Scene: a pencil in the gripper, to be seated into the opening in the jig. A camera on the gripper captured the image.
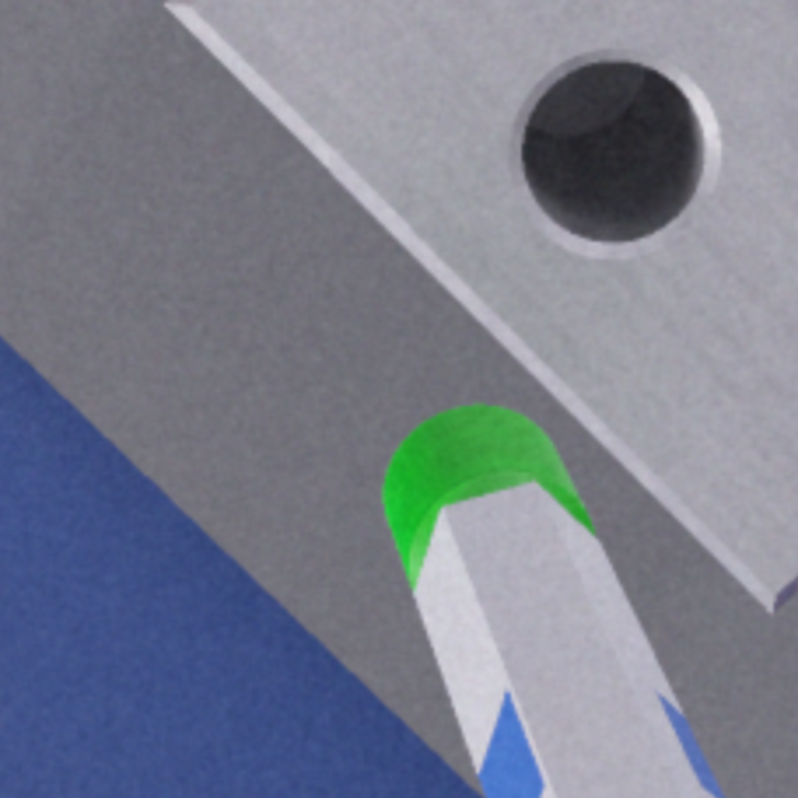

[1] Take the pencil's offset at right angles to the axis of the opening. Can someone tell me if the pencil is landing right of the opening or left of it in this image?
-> It's landing left of it.
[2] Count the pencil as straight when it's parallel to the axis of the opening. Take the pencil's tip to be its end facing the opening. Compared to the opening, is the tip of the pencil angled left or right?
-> Left.
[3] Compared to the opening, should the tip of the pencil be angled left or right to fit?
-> Right.
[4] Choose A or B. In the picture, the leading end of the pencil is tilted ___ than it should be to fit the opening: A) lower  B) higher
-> B
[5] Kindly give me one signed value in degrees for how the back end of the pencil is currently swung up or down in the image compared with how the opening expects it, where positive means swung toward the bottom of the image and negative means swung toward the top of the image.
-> +8°
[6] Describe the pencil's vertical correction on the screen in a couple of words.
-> Move it up
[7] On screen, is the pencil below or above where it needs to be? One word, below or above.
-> below
